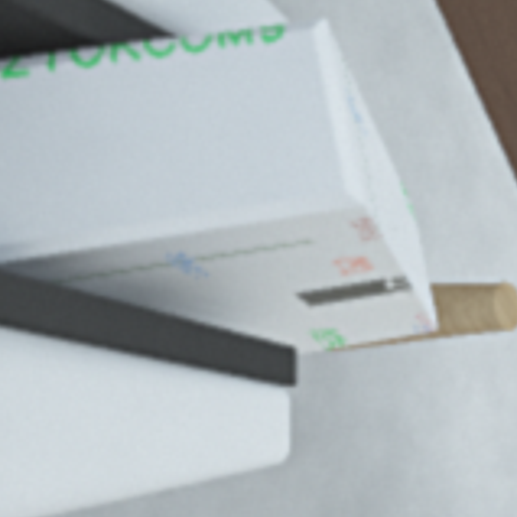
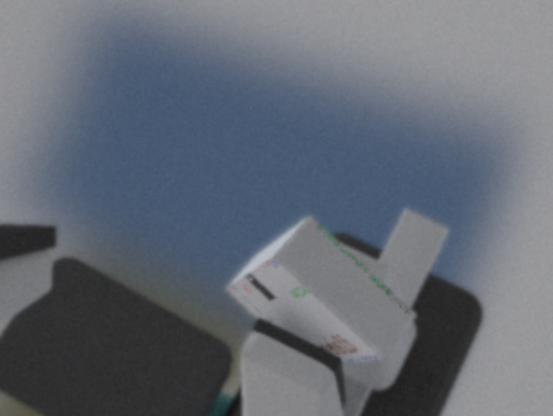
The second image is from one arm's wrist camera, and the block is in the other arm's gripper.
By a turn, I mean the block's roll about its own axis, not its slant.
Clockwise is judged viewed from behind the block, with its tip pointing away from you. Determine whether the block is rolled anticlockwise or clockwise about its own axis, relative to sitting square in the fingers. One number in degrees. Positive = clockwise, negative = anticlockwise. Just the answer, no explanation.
-12

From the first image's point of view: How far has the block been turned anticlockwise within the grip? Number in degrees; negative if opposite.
12

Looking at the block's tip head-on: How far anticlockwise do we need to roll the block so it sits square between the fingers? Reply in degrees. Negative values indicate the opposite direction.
12

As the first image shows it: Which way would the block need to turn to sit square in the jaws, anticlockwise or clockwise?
clockwise
